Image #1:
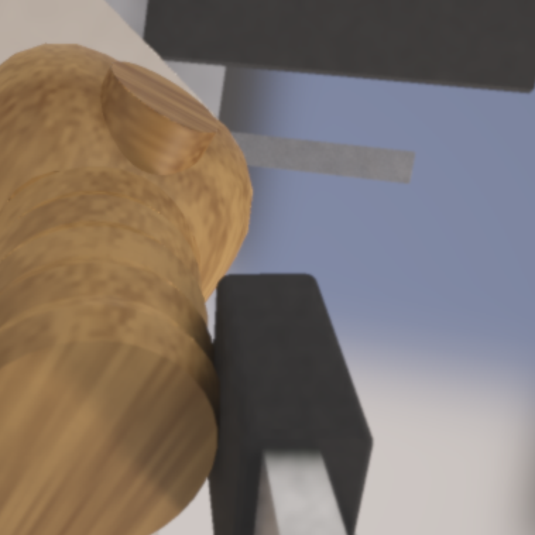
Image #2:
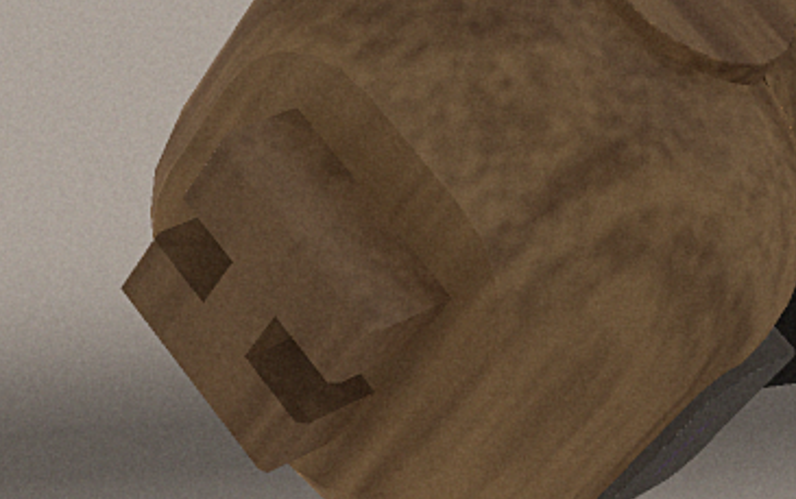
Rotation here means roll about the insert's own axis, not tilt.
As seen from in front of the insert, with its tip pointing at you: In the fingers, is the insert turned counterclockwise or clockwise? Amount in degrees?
Counterclockwise, 29°
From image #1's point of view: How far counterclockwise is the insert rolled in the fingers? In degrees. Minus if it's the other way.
-29
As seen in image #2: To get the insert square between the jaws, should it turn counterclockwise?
No
